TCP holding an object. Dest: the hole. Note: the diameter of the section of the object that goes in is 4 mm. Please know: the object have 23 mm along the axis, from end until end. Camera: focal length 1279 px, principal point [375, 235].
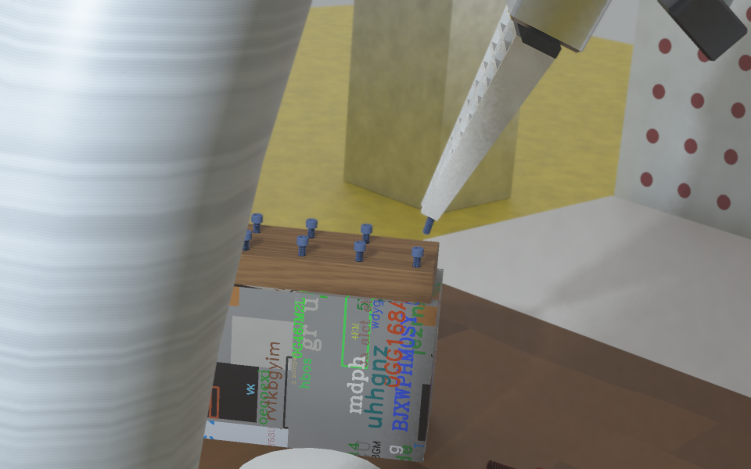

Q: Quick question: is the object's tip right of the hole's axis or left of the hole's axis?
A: right
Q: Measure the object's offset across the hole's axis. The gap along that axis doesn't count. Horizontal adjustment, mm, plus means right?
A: -2.2 mm
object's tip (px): [426, 232]
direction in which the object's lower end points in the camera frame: [-0.25, 0.78, 0.57]
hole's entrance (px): [420, 248]
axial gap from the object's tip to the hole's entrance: 8.9 mm
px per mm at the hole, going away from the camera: 0.6
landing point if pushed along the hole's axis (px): [424, 248]
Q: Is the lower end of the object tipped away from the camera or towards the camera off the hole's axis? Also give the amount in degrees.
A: Unclear from this view: somewhere between 10.0 degrees towards and 24.0 degrees away. A closer look or another angle would help.
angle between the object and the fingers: 16.9 degrees
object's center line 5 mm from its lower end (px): [428, 225]
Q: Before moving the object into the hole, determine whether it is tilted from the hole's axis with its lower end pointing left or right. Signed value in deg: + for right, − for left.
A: -12.0
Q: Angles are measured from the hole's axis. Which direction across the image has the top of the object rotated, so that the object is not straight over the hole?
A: Right
